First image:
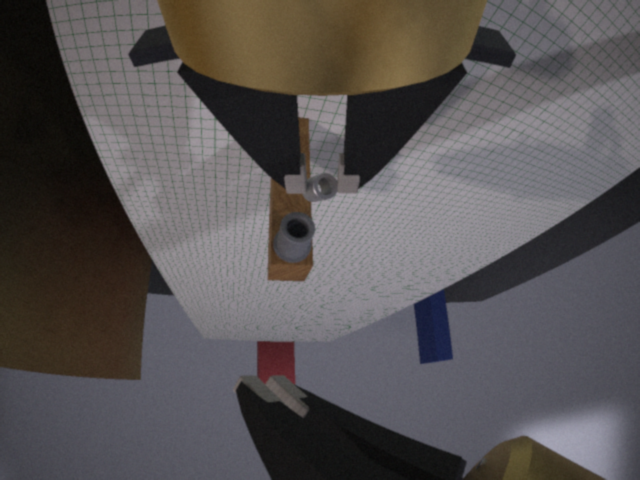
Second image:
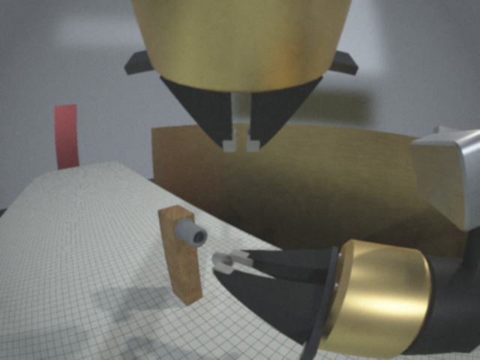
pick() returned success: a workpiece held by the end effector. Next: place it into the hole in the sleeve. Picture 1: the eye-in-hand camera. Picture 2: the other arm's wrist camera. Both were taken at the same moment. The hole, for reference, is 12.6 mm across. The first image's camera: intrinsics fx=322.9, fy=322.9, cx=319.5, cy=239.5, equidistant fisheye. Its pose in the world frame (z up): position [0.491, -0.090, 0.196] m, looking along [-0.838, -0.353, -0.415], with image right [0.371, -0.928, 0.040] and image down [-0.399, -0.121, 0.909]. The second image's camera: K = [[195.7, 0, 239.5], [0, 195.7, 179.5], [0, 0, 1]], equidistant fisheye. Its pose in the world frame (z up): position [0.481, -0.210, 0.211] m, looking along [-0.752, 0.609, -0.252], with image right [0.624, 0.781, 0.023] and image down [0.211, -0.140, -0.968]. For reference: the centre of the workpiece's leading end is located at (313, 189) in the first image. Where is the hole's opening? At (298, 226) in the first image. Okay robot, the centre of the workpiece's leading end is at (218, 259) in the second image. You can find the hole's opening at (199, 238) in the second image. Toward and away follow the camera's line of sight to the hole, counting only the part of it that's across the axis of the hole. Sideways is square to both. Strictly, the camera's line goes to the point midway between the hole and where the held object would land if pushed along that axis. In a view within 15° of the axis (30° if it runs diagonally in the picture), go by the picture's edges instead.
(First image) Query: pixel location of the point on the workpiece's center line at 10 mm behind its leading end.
(320, 187)
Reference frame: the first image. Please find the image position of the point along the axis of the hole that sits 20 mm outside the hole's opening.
(304, 209)
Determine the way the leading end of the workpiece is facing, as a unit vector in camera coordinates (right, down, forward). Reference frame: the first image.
[-0.37, -0.04, 0.93]
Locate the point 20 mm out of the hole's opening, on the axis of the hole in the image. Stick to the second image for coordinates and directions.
(213, 247)
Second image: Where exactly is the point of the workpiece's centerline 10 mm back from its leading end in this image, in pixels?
(223, 260)
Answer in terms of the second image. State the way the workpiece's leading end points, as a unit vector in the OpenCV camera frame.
[-0.55, 0.23, 0.80]
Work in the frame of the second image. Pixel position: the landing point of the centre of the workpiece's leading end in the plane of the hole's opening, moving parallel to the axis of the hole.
(197, 245)
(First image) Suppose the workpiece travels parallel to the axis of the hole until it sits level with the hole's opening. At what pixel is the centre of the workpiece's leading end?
(303, 217)
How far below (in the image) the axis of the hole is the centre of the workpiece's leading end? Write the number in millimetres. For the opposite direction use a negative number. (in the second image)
6.7
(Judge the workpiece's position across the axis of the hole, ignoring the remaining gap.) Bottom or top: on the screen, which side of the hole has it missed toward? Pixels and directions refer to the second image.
bottom
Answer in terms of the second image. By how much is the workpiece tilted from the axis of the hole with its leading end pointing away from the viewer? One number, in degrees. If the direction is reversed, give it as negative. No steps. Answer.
26
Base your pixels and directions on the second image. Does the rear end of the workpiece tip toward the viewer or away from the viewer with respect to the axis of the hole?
Toward
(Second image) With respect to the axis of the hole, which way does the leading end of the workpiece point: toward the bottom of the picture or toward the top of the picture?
Down
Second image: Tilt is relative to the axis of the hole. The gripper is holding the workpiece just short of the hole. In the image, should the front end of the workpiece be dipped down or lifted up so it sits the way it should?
up
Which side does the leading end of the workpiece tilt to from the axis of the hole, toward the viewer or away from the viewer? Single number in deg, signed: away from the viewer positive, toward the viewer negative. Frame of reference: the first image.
22
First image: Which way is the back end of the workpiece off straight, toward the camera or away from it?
Toward the camera, by 22°.
